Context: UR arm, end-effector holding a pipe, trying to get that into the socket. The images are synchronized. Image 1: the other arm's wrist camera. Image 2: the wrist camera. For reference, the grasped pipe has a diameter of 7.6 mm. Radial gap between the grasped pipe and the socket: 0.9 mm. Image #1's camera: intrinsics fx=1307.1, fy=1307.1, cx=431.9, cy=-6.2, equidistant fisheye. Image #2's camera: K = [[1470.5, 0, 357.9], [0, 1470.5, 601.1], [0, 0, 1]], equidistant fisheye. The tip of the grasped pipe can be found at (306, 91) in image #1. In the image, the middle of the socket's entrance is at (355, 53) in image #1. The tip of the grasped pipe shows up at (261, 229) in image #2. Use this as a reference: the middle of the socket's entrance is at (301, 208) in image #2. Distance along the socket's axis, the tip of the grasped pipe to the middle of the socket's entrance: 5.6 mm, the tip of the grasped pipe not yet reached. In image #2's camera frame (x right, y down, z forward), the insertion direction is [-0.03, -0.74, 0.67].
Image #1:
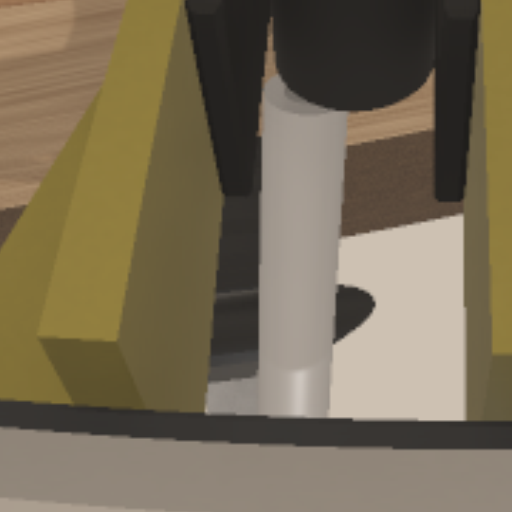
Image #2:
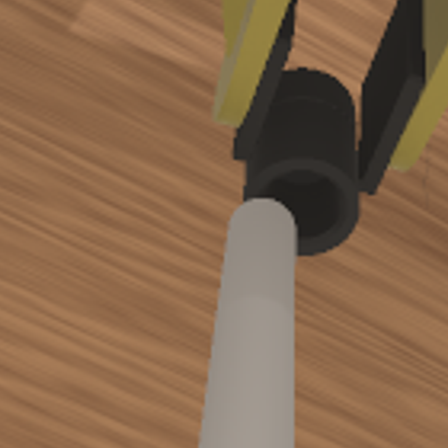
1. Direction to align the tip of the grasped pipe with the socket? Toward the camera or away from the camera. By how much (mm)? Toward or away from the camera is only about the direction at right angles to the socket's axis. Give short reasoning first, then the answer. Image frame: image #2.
Image #2: tip at (261, 229), socket at (301, 208)
Image #1: tip at (306, 91), socket at (355, 53)
Let g be the gap along the axis, d the offset away from image #2's camera, and s the offset to the right in image #2
s ≈ -4.5 mm
In image #2 it looks 2.4 mm out along the axis: 0.53 g + 0.85 d + 0.02 s = 2.4
In image #1 it looks 3.3 mm out along the axis: 0.72 g - 0.66 d + 0.23 s = 3.3
Solving: g = 5.5 mm, d = -0.5 mm
Final answer: Away, 0.5 mm
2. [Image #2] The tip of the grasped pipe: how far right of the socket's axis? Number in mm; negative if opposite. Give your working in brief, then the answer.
Tip at (261, 229), socket at (301, 208)
Gap along the axis ≈ 5.6 mm
Pushed straight in, it lands at (263, 204)
Its miss has a component of 38.6 px left
Scale that way ≈ 8.6 px/mm
Offset = 38.6 / 8.6 = 4.5 mm
Final answer: -4.5
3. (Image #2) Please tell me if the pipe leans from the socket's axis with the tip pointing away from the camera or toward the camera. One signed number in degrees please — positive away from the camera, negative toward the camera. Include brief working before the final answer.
If it were straight, the pipe would be seen about 33° from end-on
It's seen about 19° from end-on
Its back end leans 33 - 19 = 14° toward the camera, so its tip points away from the camera
Final answer: 14
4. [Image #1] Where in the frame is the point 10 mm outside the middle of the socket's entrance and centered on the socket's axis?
(357, 132)
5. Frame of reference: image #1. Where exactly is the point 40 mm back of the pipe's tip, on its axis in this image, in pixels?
(293, 407)
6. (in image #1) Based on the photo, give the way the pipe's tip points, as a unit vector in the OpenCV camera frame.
[0.09, -0.88, -0.46]
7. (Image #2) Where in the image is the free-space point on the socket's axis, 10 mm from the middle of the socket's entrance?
(301, 255)
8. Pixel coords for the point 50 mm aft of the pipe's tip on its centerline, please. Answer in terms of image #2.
(248, 423)
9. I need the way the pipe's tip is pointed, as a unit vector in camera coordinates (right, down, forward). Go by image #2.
[-0.04, -0.55, 0.84]
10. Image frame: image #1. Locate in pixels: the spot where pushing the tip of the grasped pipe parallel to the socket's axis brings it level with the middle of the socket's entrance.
(303, 46)
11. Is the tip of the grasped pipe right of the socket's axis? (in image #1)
No
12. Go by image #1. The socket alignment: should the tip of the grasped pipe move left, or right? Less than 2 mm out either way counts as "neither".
Right
